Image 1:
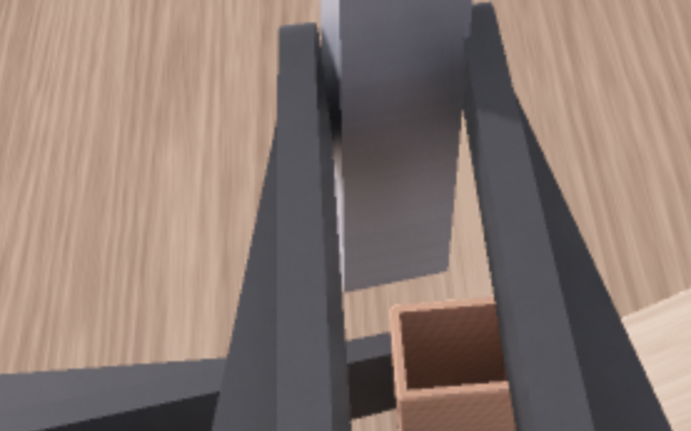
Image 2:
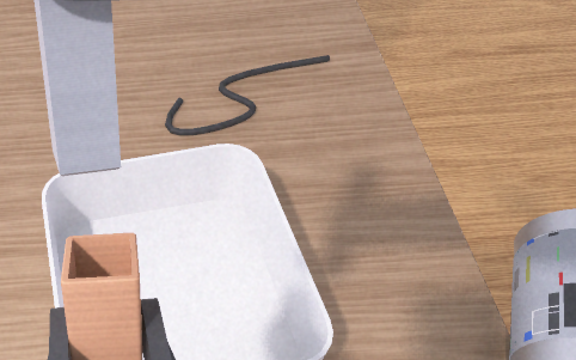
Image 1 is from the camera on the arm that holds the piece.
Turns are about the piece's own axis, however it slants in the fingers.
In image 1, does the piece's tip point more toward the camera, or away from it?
away
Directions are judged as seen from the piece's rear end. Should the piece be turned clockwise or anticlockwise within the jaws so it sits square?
clockwise
